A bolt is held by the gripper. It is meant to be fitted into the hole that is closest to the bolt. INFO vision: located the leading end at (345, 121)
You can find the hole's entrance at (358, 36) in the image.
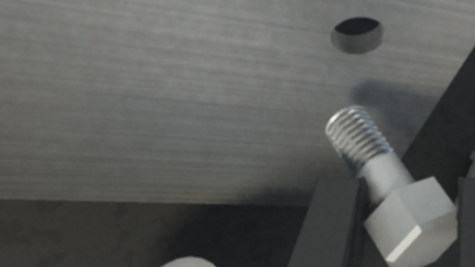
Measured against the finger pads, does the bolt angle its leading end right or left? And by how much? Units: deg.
35 deg left

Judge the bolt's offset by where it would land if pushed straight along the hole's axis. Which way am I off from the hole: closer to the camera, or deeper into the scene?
Deeper into the scene.

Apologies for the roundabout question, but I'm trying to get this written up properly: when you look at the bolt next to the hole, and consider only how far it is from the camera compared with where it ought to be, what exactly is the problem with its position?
It's too far from the camera

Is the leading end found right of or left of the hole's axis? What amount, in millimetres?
3.9 mm left

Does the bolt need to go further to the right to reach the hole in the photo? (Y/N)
Y

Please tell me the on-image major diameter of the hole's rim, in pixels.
56

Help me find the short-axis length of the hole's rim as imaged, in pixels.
37

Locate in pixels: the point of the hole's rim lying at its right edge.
(385, 33)

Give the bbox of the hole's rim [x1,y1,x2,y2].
[330, 17, 385, 54]

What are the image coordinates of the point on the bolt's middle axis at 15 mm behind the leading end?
(388, 185)

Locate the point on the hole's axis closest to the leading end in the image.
(364, 76)

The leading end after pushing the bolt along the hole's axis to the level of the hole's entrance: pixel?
(341, 81)

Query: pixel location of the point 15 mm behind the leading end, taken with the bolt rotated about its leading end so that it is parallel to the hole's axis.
(354, 198)
